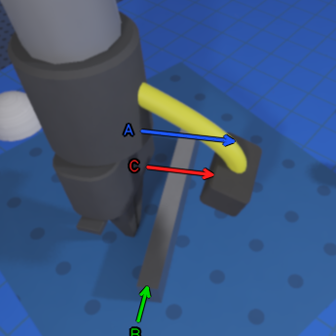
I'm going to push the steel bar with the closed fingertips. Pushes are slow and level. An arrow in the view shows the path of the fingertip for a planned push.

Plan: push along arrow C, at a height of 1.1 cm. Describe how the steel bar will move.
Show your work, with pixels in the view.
The push goes from (147, 167) to (211, 174).
In the view, it goes mostly right.
The center of mass is at (173, 203).
The push's line passes above the center of mass.
Pushing right, above the center of mass, turns it clockwise.
Answer: It slides, and turns clockwise by about 25° (seen from above).
